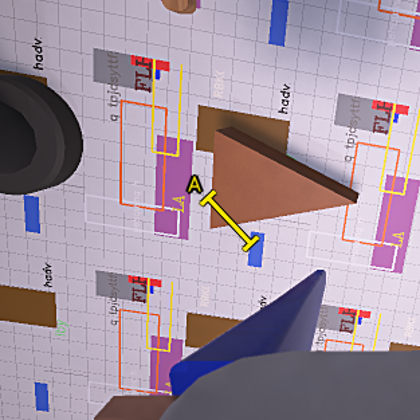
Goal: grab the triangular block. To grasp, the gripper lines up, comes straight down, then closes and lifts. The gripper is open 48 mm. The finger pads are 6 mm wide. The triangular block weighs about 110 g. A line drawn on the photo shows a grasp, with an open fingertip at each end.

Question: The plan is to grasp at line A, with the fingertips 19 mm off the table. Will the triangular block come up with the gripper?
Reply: No.
